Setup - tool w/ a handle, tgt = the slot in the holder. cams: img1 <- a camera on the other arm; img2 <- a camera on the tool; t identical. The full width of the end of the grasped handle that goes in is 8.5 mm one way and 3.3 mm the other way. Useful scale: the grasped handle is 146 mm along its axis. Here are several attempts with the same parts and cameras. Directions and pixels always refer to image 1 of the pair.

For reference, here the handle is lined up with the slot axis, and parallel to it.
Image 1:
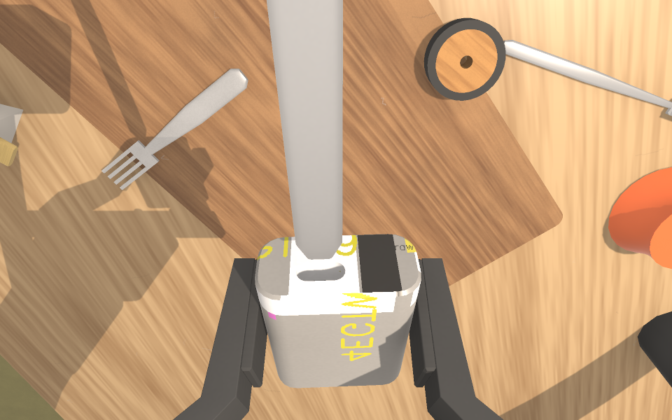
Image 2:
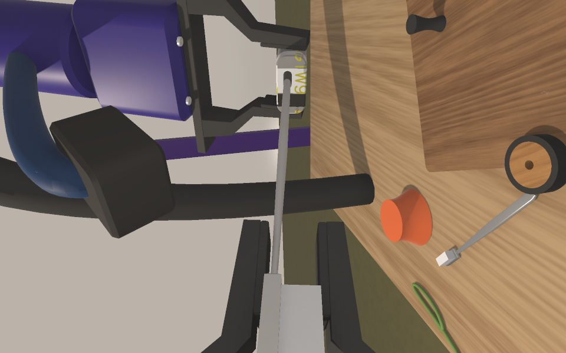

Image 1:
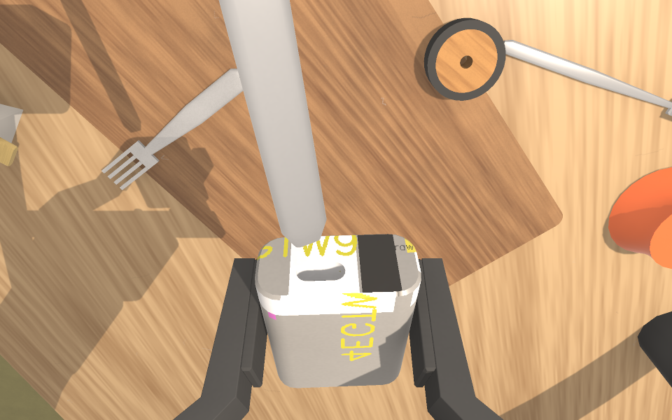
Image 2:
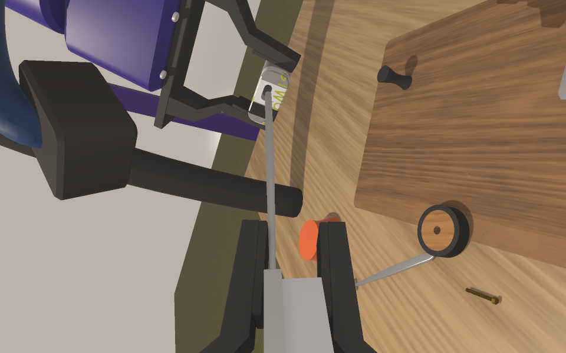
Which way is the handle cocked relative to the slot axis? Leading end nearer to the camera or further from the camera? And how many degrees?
nearer, 6°
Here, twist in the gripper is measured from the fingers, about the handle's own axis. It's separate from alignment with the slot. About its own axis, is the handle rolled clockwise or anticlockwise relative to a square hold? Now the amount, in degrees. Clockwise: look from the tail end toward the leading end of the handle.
0°
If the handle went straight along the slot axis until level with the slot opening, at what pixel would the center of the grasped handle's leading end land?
[309, 266]

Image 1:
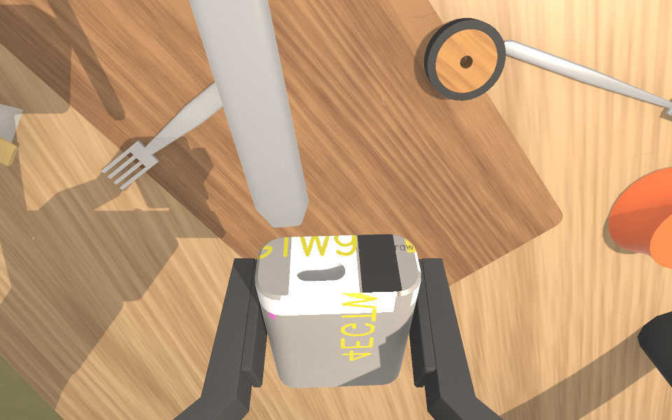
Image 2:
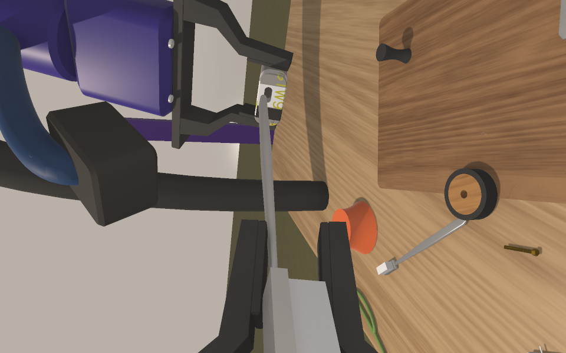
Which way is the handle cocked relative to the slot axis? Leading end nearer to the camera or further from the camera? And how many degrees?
nearer, 5°
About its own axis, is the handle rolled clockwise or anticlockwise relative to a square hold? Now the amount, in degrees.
clockwise, 12°
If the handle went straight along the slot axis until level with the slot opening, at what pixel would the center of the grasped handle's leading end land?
[295, 283]

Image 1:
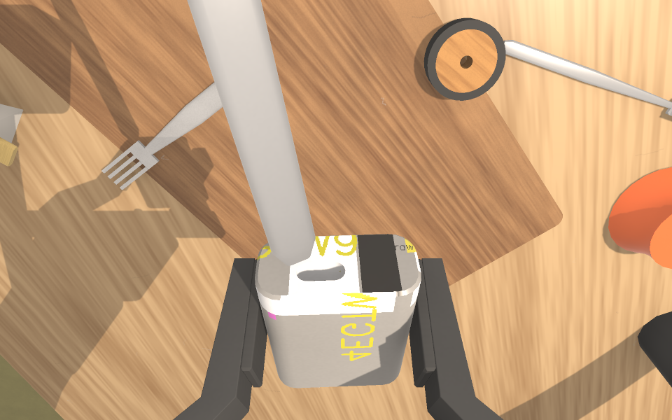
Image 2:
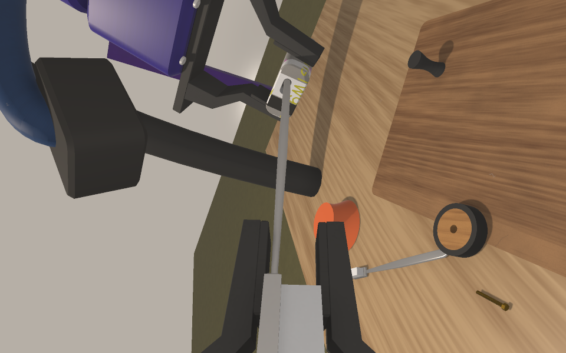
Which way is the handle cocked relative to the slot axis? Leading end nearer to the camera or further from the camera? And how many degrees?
nearer, 6°
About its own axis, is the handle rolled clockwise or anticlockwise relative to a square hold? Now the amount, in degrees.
0°
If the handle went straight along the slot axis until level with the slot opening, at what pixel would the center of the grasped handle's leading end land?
[299, 272]

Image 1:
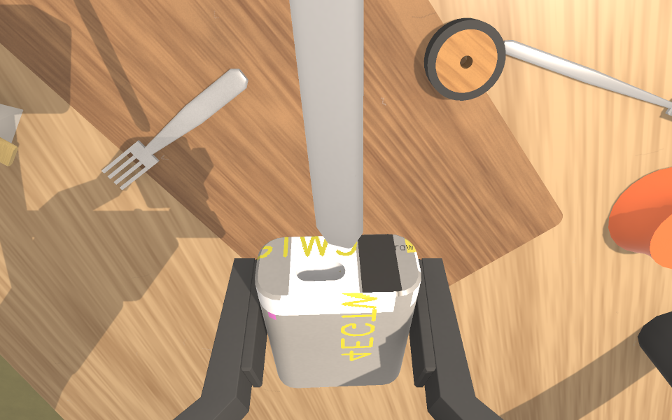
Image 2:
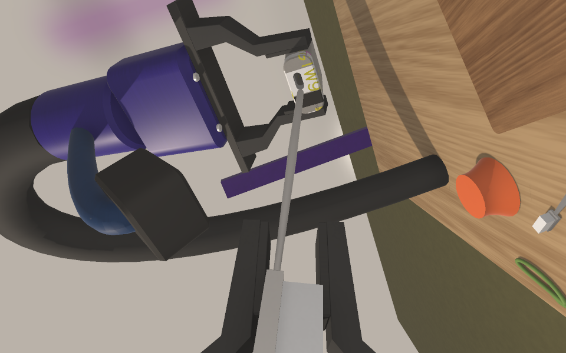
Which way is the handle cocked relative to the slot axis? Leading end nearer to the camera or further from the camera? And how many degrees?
further, 1°
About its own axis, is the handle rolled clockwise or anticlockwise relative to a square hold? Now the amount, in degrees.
clockwise, 2°
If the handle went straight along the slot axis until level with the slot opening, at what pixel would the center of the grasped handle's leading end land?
[340, 270]
